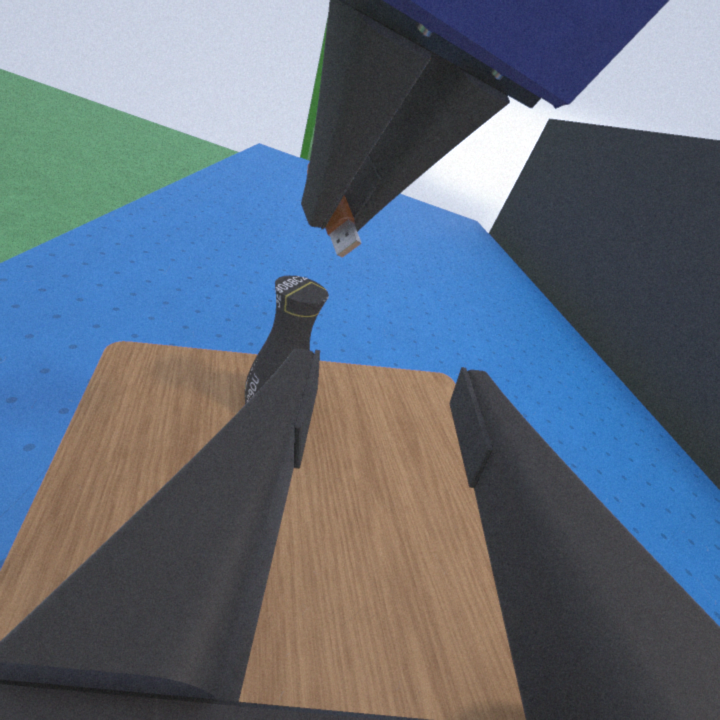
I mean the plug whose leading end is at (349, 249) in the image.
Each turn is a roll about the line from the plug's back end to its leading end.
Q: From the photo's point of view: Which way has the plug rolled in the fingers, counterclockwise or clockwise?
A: Clockwise
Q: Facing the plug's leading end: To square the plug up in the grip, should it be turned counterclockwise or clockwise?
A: Counterclockwise
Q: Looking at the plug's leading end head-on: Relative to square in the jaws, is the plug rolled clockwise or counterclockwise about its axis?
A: Clockwise
